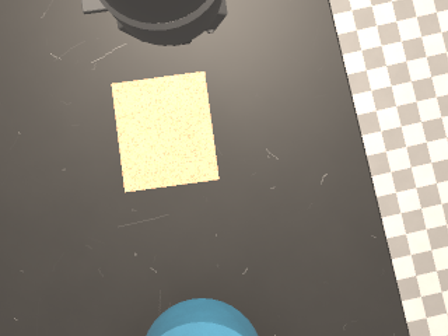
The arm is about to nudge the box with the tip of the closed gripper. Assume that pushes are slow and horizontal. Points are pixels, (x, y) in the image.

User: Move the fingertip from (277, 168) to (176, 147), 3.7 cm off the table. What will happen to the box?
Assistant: It slides, and turns clockwise by about 35° (seen from above).
